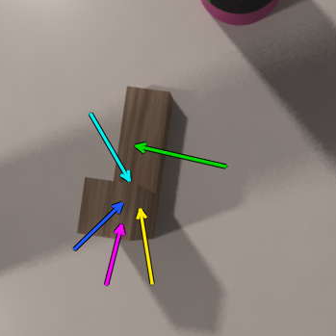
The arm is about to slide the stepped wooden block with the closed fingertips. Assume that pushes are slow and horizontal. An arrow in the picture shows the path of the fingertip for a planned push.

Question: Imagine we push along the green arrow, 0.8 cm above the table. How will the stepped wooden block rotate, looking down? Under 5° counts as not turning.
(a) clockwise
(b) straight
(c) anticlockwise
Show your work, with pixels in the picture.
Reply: The push goes from (225, 166) to (136, 146).
In the picture, it goes mostly left.
The center of mass is at (130, 187). Projected to the push's height, it's at (136, 189).
The push's line passes above the center of mass.
Pushing left, above the center of mass, turns it counterclockwise.
Answer: c
